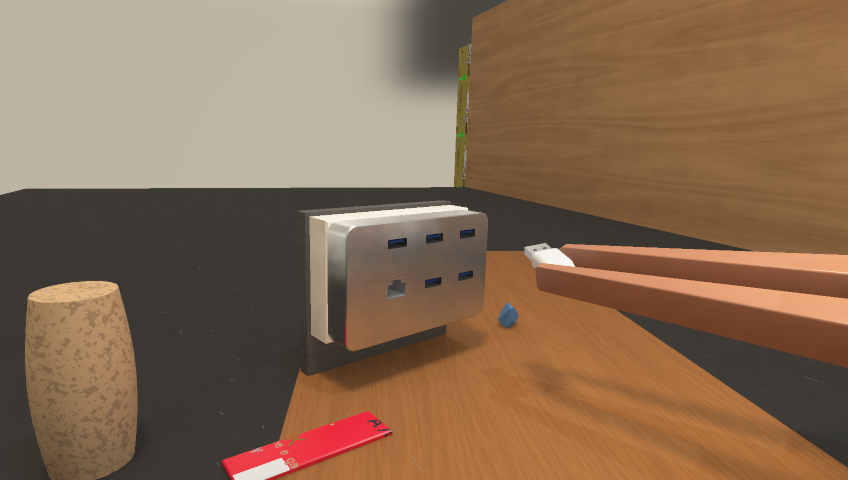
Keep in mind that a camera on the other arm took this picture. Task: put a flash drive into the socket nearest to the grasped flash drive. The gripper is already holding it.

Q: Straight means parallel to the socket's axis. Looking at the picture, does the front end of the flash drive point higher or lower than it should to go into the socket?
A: higher
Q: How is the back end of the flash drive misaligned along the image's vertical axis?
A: Tilted down
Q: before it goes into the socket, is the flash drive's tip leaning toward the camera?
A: no
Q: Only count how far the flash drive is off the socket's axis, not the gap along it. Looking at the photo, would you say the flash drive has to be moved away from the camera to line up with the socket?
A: No
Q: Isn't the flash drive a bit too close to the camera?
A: No
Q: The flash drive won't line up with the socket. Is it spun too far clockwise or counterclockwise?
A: It's spun 12° too far counterclockwise.
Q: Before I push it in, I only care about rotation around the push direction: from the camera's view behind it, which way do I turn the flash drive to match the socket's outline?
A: Clockwise
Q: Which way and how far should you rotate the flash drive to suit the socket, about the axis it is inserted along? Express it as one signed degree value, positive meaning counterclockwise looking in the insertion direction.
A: -12°
